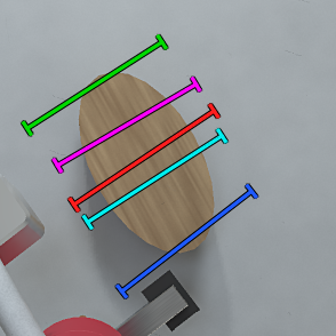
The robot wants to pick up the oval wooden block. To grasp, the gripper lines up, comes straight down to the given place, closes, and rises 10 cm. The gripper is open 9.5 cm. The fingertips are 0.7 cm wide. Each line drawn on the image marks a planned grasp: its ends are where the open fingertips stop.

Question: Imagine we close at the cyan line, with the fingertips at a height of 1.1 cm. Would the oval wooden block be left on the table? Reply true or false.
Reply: false
